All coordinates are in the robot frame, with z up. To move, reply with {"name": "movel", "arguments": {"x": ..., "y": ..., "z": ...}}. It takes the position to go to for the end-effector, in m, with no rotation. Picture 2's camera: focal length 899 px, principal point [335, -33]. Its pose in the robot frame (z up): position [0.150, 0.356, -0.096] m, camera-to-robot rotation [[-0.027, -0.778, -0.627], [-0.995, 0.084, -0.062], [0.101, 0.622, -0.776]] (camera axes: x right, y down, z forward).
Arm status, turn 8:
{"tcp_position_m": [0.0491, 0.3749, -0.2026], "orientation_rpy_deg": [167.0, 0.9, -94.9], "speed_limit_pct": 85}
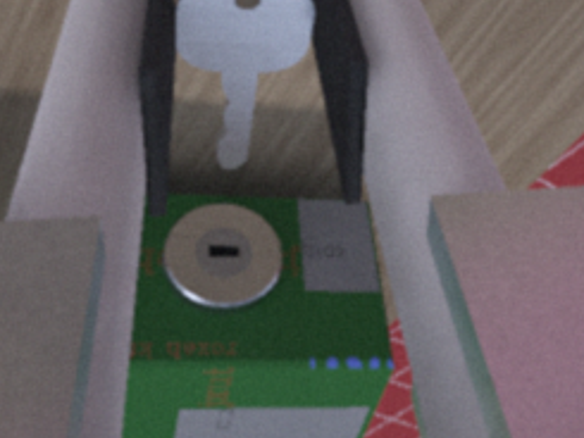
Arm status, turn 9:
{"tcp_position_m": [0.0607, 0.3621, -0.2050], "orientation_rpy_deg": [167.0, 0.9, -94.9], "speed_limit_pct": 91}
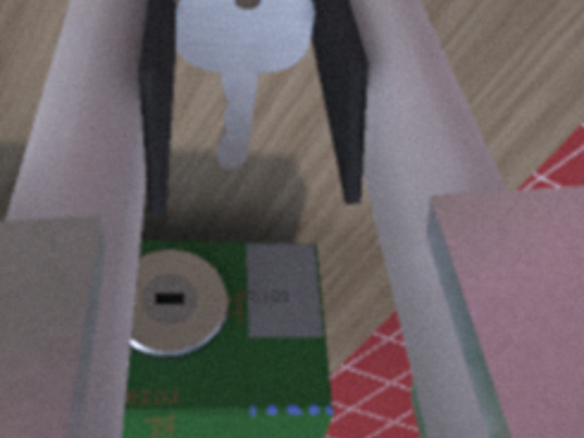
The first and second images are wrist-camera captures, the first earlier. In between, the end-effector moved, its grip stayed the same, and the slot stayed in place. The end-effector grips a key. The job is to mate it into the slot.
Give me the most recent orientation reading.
[167.0, 0.9, -94.9]
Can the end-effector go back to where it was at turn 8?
{"name": "movel", "arguments": {"x": 0.0491, "y": 0.3749, "z": -0.2026}}
